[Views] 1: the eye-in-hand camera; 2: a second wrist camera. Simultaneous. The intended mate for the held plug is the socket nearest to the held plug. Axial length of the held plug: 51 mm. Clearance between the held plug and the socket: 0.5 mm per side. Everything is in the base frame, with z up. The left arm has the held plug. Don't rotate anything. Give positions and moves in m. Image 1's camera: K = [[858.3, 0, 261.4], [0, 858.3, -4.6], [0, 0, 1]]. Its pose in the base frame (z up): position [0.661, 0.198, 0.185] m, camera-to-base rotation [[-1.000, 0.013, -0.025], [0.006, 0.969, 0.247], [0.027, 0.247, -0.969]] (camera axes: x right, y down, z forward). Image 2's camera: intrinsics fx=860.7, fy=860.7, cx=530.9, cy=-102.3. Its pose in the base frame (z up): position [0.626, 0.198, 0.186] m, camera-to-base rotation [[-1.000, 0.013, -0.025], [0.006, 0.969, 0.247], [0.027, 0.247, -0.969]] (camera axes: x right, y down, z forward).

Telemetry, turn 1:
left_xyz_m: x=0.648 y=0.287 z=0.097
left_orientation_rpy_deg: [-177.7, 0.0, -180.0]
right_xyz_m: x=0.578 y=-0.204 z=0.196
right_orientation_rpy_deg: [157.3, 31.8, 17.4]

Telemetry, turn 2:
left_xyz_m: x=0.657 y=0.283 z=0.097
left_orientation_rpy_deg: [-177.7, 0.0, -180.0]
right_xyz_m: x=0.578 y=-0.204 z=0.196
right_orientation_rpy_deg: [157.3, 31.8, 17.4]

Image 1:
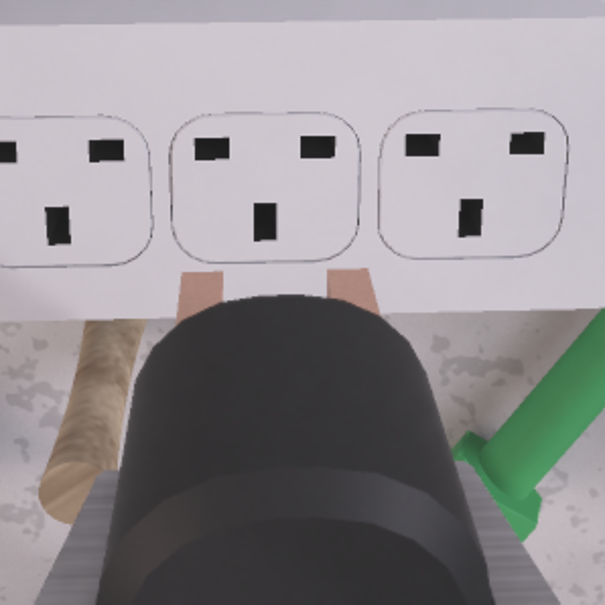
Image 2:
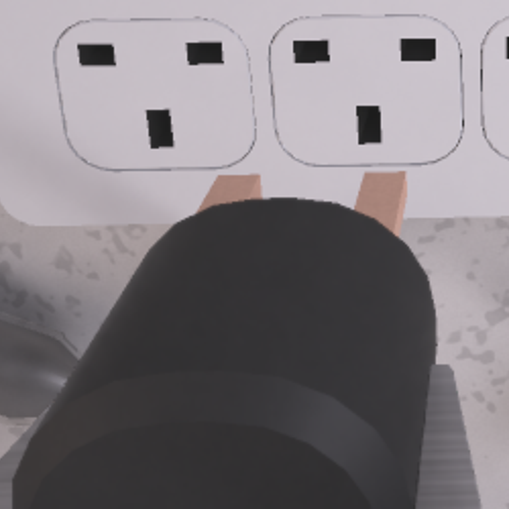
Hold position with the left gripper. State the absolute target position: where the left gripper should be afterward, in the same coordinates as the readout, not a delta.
x=0.657 y=0.283 z=0.097
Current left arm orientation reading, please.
[-177.7, 0.0, -180.0]
